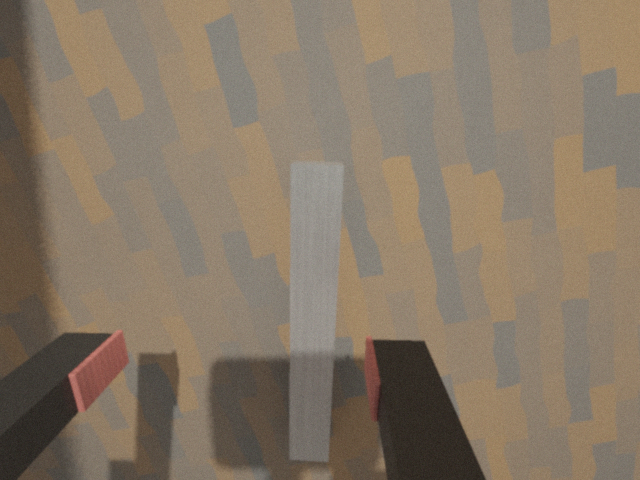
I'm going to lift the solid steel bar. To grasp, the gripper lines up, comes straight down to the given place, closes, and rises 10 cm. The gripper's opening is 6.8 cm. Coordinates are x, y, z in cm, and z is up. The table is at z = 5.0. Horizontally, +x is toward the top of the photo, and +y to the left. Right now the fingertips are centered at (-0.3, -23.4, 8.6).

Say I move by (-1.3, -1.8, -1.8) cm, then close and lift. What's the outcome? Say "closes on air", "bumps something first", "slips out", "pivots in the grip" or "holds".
closes on air

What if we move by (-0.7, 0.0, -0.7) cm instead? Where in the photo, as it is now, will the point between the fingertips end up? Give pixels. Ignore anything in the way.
(251, 355)

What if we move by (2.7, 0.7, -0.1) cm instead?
(211, 259)

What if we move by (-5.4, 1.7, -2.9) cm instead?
(230, 413)

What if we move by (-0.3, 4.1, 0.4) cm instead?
(96, 363)

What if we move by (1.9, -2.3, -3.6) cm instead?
(327, 245)

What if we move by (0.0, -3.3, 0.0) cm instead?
(362, 351)

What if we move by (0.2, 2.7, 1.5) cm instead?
(115, 375)
